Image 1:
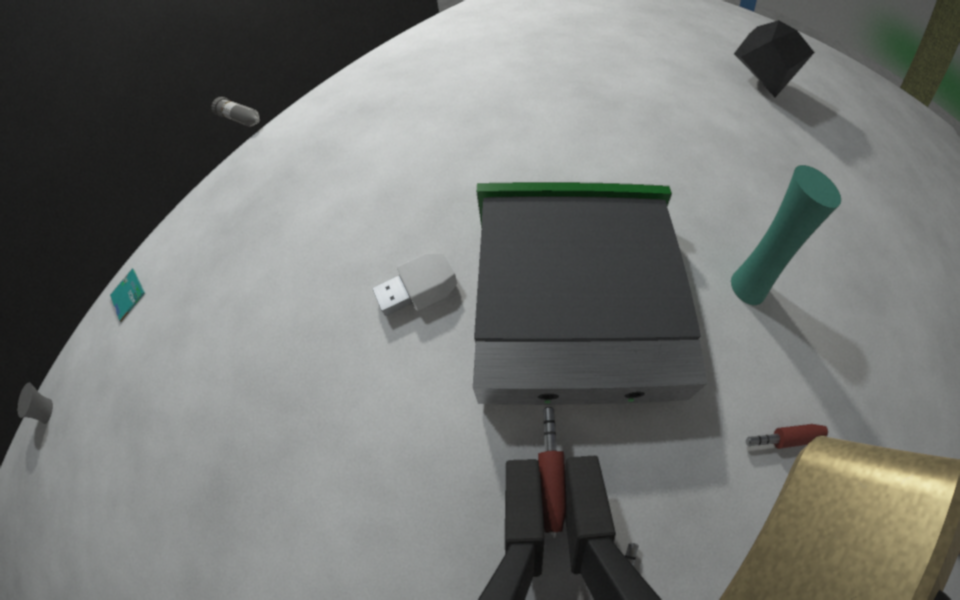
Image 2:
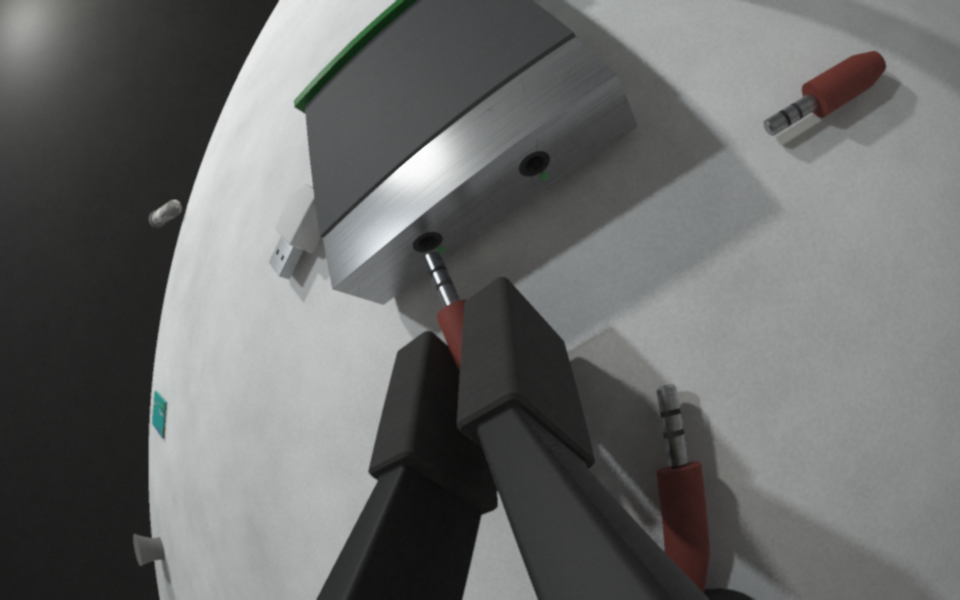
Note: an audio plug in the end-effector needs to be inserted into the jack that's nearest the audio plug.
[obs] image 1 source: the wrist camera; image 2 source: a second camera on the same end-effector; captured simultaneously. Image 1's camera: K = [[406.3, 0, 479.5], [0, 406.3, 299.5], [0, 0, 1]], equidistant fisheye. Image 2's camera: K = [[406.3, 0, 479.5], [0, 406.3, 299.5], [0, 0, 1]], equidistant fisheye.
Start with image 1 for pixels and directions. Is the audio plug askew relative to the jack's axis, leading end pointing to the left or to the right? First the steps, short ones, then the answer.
Leading end at [548, 407]
30 mm back along its center line: [553, 506]
If it were straight, that would be at [547, 506]
The difference has a component of 5.2 px to the right
At about 3.51 px/mm, that's 5.2 / 3.51 = 1.5 mm
Its rear end leans asin(1.5 / 30) = 3° that way, so its leading end points to the left
Answer: left
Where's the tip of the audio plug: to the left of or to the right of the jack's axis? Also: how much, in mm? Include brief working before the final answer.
Leading end at [548, 407], jack at [548, 396]
Gap along the axis ≈ 3.8 mm
Pushed straight in, it lands at [548, 396]
Its miss has a component of 0.1 px to the right
Scale that way ≈ 3.24 px/mm
Offset = 0.1 / 3.24 = 0.0 mm
Answer: 0.0 mm
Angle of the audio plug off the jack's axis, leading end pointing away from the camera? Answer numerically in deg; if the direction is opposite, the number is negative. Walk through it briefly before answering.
If it were straight, the audio plug would be seen about 74° from end-on
It's seen about 75° from end-on
Its rear end leans 75 - 74 = 1° further from the camera, so its leading end points nearer to the camera
Answer: -1
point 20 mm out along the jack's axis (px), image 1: [548, 460]
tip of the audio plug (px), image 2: [431, 255]
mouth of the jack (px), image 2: [427, 242]
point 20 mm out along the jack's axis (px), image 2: [457, 323]
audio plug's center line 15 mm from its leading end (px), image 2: [457, 315]
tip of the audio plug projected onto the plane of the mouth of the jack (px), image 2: [426, 241]
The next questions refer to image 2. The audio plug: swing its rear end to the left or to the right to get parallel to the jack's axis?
left
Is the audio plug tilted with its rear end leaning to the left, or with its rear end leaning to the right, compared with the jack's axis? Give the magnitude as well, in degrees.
right, 3°
